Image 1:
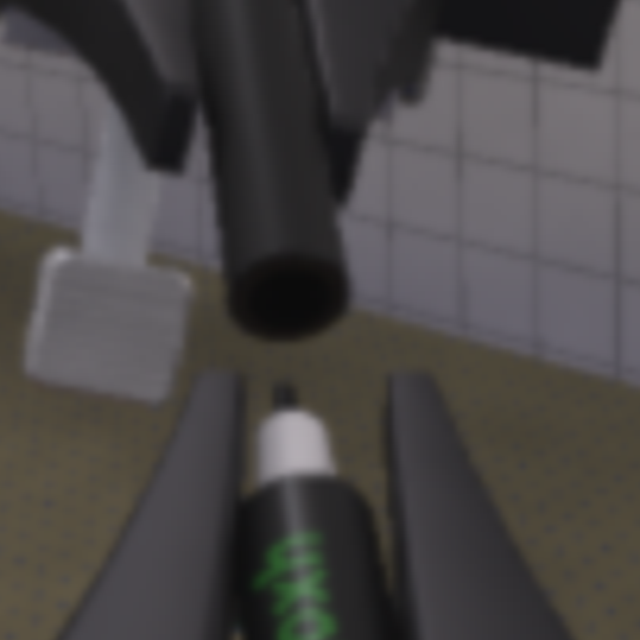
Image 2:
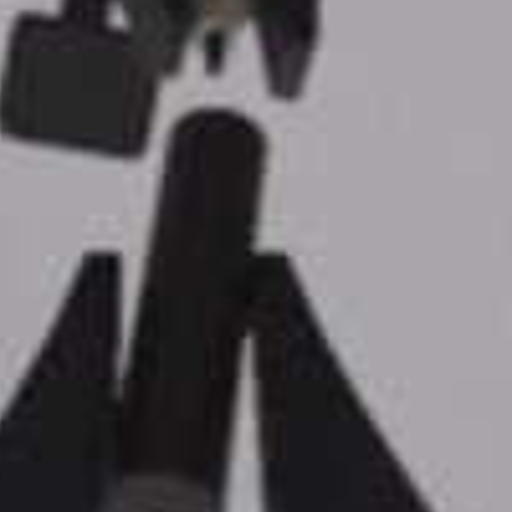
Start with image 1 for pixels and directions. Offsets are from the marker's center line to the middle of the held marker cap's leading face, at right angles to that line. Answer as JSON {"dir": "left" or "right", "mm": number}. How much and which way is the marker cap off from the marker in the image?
{"dir": "right", "mm": 1.9}
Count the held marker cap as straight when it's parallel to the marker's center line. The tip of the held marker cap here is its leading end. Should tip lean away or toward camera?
toward
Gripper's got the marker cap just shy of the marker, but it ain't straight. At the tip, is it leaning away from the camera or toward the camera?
Away
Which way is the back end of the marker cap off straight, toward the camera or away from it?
Toward the camera, by 15.4°.
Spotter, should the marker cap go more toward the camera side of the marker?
No
